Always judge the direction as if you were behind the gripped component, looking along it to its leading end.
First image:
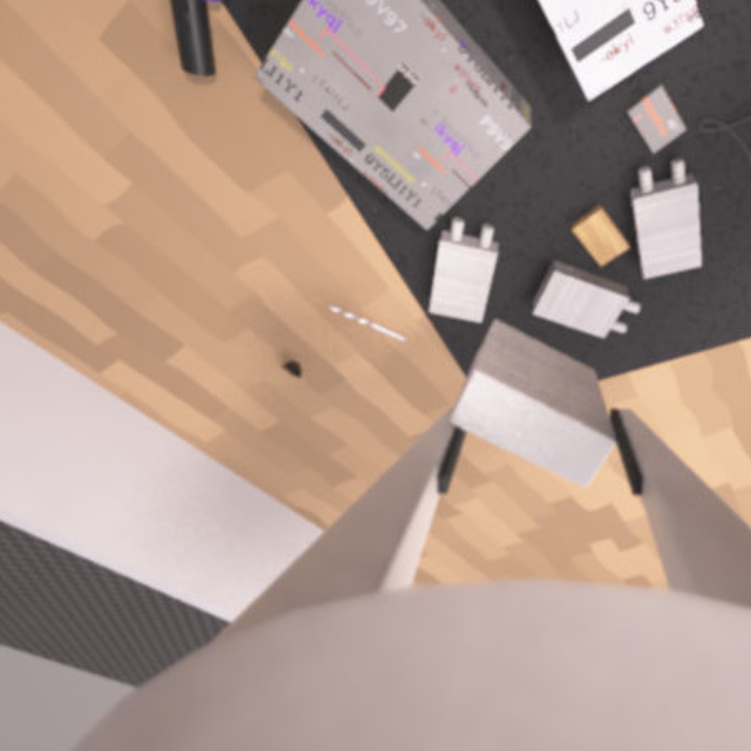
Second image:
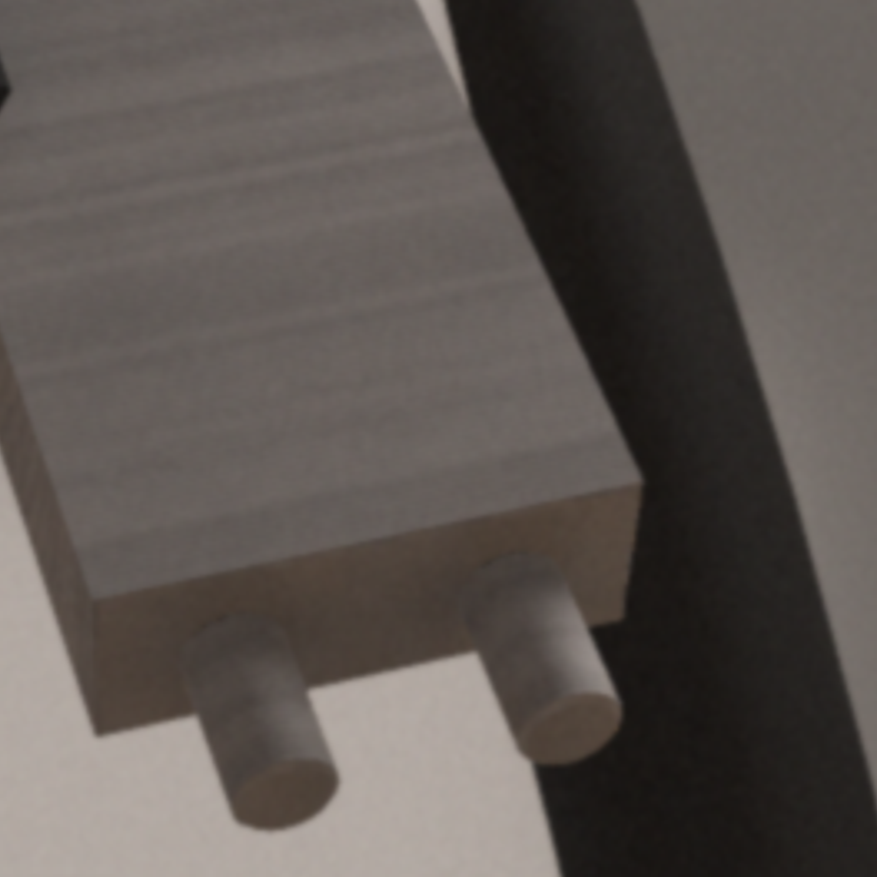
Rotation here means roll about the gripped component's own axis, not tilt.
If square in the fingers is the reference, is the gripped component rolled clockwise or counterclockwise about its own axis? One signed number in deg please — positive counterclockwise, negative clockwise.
-28
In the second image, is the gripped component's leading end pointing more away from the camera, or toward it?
Toward
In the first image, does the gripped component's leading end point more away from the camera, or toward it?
Away
